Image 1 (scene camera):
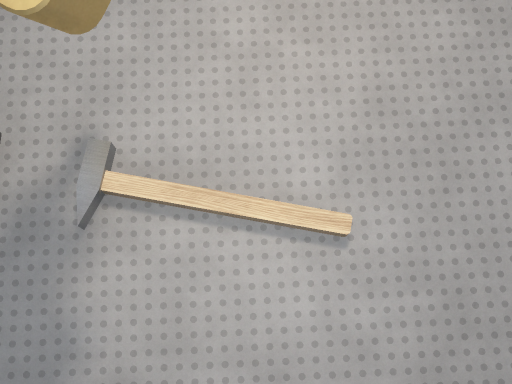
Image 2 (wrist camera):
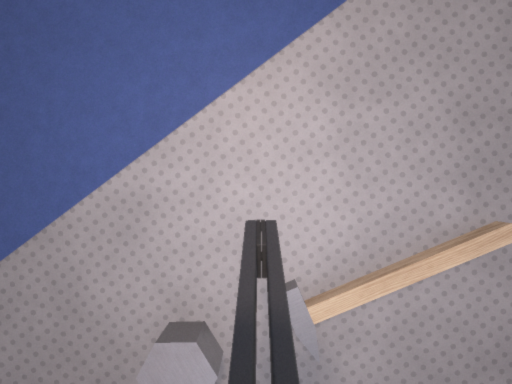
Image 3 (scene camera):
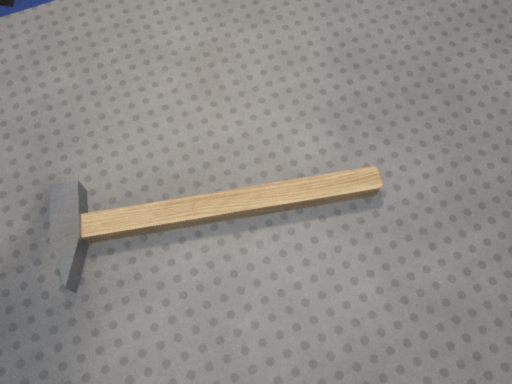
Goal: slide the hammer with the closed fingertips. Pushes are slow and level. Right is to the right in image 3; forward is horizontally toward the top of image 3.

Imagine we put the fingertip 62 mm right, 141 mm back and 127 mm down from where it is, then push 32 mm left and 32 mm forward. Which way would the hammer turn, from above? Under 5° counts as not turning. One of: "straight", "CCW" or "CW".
CCW
